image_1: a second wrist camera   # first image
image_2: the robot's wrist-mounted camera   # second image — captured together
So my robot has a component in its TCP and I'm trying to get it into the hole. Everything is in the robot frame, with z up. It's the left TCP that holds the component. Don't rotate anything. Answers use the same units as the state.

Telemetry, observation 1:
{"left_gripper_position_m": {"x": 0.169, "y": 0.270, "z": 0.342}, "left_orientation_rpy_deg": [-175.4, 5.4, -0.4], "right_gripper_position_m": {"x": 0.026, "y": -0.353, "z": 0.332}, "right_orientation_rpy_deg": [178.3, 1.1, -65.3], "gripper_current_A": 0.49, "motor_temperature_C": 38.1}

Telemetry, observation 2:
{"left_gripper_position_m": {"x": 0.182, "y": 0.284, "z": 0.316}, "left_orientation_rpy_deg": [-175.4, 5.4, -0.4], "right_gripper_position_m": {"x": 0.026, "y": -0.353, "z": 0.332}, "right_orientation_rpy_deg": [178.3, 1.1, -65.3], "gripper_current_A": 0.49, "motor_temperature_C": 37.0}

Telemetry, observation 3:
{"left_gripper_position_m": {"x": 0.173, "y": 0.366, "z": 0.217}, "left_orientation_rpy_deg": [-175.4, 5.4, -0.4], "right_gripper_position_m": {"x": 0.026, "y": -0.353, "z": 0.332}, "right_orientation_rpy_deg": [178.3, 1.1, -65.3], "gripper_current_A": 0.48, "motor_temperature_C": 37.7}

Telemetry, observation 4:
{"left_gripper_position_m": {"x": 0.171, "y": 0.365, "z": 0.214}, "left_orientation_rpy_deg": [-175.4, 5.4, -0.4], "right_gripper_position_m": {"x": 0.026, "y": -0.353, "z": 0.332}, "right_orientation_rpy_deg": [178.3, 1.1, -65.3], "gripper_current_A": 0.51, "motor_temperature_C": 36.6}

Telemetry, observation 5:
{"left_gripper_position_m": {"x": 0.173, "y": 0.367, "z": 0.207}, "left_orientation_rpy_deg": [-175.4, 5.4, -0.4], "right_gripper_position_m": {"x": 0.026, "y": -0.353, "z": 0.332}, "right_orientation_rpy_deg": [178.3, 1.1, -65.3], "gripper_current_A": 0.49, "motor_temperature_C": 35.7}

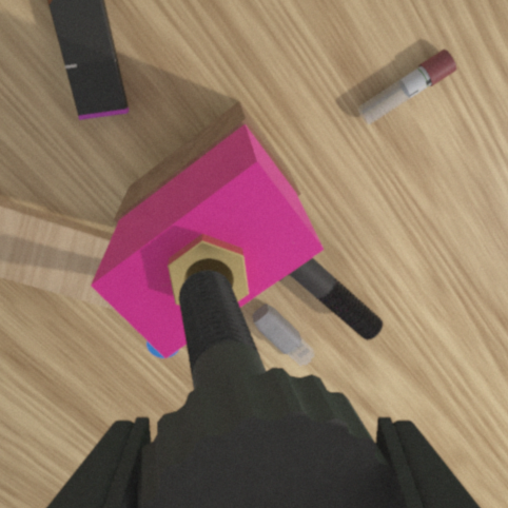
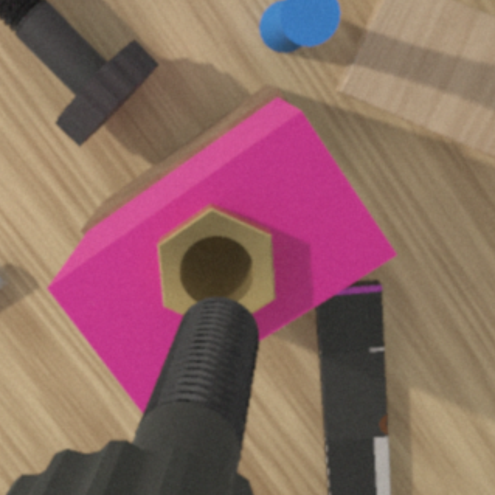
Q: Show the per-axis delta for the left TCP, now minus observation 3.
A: {"x": 0.000, "y": 0.001, "z": -0.010}
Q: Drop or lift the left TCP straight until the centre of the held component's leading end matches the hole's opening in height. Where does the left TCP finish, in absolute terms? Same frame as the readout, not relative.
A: {"x": 0.173, "y": 0.367, "z": 0.186}
